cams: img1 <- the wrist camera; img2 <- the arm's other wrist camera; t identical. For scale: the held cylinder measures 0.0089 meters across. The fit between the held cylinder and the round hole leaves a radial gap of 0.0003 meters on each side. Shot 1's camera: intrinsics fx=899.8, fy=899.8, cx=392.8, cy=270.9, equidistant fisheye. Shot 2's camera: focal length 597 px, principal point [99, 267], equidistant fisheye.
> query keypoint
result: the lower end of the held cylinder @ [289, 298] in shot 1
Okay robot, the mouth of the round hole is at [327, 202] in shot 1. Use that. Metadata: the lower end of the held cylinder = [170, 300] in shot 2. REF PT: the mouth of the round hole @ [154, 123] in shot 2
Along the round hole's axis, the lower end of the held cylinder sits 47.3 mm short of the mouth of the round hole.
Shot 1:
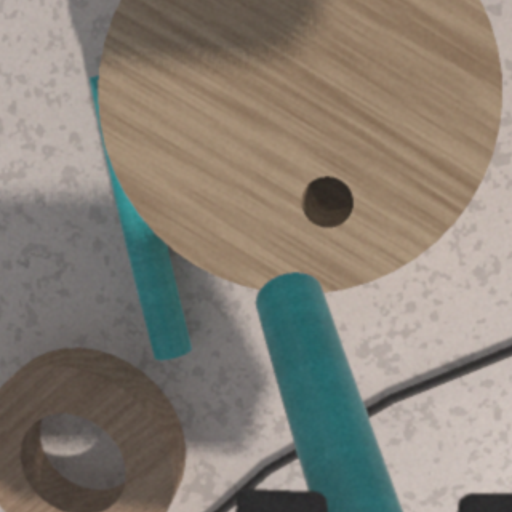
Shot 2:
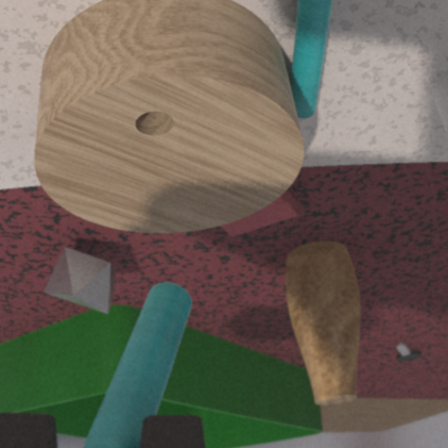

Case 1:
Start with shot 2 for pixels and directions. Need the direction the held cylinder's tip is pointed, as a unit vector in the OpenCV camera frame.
[0.31, -0.56, 0.76]
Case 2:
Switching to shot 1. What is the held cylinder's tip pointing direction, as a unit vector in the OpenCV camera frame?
[-0.29, -0.65, 0.70]
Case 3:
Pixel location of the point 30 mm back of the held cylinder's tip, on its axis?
[350, 487]
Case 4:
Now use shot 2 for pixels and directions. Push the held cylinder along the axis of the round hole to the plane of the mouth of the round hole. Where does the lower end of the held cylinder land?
[159, 113]
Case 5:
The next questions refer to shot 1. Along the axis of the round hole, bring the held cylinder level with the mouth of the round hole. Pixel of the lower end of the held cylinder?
[322, 224]
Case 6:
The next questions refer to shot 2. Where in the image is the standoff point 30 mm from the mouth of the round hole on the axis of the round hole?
[160, 233]
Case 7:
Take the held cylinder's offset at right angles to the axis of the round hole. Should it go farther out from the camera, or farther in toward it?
Farther out from the camera, 3.9 mm.
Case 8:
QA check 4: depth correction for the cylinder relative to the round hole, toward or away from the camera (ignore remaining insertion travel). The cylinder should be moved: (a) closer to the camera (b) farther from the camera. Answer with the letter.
b
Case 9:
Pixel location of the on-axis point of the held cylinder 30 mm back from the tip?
[127, 413]
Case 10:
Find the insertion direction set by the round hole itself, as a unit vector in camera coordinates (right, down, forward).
[0.01, -0.91, 0.42]
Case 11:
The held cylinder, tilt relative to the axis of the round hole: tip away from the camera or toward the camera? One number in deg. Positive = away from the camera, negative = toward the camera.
30
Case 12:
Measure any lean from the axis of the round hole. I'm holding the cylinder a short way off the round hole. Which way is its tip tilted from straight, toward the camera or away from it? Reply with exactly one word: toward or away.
away
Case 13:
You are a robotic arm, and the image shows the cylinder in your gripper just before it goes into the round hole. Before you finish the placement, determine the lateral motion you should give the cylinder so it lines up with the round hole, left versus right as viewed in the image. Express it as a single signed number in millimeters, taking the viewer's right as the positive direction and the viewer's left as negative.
-1.4 mm
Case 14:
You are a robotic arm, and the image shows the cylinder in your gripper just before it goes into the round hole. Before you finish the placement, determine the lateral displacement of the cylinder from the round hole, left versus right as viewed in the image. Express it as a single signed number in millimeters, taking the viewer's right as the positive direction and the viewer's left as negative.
+1.4 mm
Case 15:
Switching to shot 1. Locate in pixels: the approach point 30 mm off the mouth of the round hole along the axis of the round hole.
[310, 238]
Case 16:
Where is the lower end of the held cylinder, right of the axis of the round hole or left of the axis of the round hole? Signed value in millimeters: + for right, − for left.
-1.0
